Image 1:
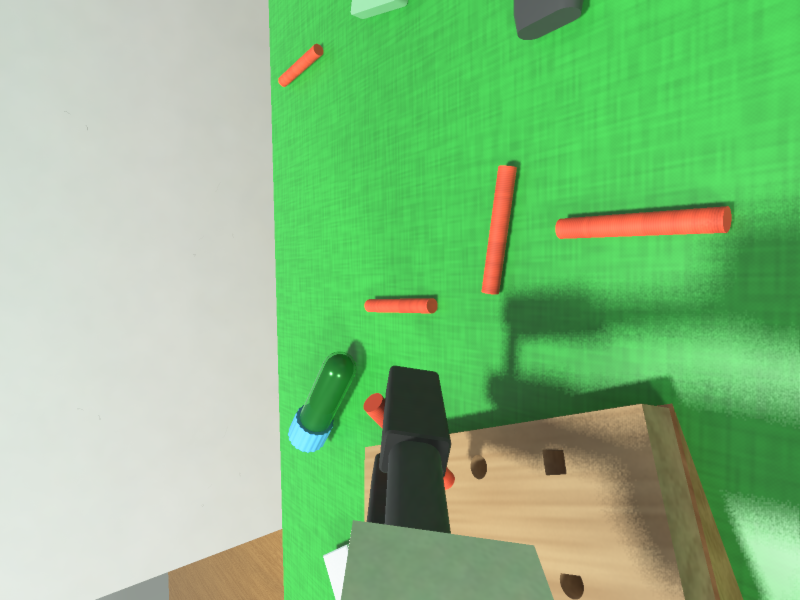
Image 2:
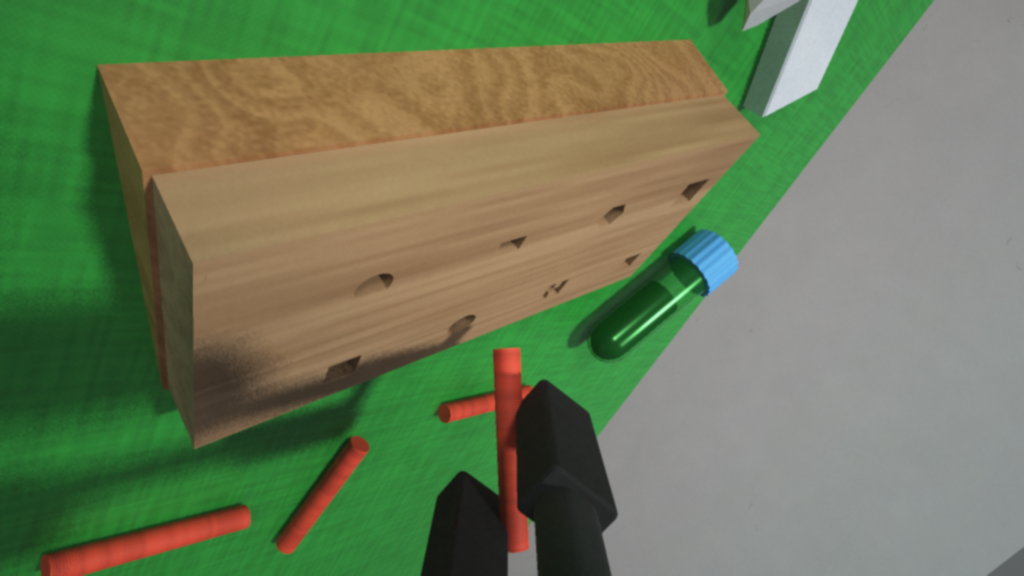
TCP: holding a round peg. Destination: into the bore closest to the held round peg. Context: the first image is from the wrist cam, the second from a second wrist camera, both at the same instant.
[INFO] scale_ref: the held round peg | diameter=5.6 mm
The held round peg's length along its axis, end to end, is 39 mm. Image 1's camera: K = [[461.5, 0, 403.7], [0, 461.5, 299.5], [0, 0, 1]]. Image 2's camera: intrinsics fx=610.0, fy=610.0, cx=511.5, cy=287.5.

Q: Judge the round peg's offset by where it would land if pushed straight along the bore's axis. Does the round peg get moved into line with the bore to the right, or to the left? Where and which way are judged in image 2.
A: left

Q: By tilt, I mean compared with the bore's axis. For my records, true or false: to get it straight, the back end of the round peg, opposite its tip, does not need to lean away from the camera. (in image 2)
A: True

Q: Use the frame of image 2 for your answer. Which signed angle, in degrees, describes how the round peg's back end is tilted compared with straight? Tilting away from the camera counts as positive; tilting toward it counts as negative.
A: +15°

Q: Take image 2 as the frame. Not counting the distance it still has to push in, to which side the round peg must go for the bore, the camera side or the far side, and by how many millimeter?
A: To the far side, 0.8 mm.

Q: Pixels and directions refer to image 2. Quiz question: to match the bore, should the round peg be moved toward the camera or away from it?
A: Away from it

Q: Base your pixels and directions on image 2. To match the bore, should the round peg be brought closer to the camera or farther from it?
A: Farther

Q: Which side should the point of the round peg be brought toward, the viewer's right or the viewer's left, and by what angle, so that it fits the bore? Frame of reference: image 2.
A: The viewer's left, 30°
